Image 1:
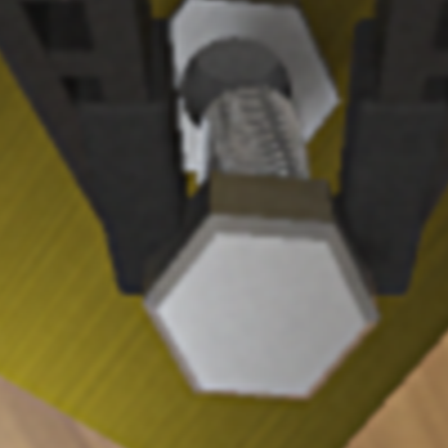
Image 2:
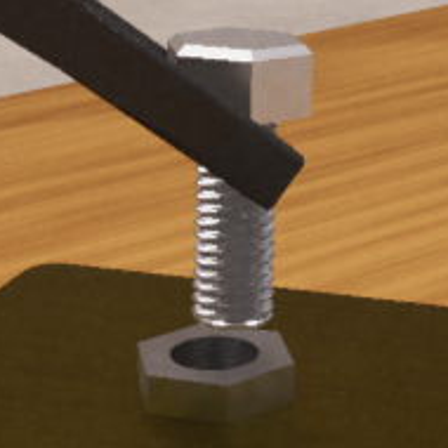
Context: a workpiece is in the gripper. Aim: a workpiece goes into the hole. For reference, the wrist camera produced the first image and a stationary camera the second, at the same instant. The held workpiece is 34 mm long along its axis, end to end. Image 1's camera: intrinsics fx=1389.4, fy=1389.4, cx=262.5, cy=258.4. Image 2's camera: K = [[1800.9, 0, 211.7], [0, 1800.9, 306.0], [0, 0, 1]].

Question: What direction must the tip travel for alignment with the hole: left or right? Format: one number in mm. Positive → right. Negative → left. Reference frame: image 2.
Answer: -2.3
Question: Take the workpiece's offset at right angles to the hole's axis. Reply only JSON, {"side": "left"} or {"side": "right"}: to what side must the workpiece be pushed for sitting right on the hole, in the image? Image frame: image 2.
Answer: {"side": "left"}
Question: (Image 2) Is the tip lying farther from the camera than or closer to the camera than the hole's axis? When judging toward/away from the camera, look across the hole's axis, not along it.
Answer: farther
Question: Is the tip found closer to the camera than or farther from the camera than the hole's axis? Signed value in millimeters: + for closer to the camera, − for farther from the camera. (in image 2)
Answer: -2.2
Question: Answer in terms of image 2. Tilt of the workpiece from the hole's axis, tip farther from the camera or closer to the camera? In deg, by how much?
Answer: closer, 3 deg
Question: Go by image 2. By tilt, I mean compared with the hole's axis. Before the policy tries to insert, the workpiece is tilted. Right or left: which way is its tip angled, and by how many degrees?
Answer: Left, 3 degrees
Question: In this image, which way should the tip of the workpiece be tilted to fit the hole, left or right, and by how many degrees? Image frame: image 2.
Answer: Right, 3 degrees
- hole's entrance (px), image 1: (234, 90)
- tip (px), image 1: (251, 131)
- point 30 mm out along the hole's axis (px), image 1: (228, 218)
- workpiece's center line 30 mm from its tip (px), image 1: (260, 290)
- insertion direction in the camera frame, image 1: [0.00, -0.44, 0.90]
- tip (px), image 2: (232, 317)
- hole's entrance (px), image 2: (214, 352)
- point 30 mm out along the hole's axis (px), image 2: (207, 111)
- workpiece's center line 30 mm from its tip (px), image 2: (238, 72)
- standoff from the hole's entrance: 3.7 mm
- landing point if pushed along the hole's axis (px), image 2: (233, 345)
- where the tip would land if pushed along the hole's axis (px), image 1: (251, 117)
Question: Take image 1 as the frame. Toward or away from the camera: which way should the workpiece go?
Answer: Toward the camera
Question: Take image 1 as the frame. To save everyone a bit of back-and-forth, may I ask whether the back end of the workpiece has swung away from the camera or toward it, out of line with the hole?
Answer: Away
